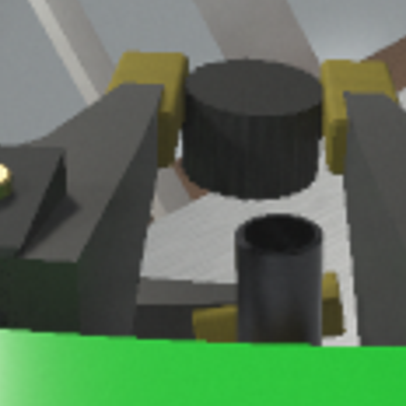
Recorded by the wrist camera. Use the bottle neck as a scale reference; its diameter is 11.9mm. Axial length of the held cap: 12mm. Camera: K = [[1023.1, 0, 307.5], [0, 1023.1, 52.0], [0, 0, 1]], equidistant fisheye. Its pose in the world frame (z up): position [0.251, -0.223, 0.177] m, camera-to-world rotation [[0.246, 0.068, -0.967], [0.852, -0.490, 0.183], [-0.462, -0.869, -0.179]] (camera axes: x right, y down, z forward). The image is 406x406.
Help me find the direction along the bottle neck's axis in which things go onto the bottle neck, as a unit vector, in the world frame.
[-0.25, -0.41, -0.88]
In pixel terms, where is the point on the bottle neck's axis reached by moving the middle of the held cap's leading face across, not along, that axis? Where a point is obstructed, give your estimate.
(278, 174)
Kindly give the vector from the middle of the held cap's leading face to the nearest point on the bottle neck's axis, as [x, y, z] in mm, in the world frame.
[3.1, 2.6, -2.1]
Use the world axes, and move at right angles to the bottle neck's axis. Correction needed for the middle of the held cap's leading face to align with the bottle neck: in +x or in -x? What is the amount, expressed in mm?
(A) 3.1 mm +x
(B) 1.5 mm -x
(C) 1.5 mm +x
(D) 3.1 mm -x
A
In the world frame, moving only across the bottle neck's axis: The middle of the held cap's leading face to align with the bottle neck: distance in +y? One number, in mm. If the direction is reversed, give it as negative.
+2.6
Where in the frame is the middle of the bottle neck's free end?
(279, 233)
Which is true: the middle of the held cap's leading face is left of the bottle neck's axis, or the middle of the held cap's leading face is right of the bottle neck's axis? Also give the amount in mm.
left, 3.9 mm
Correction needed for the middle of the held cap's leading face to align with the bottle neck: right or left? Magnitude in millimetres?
right, 3.9 mm
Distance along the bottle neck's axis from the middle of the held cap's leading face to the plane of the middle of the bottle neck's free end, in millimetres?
8.6 mm
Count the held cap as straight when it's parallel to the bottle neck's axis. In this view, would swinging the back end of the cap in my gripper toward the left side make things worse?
No
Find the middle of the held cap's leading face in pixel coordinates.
(249, 166)
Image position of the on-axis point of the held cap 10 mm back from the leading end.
(254, 97)
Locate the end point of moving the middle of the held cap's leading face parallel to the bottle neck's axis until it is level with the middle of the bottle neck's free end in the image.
(250, 224)
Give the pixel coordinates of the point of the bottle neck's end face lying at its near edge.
(279, 255)
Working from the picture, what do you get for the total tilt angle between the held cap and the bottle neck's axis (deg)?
5°
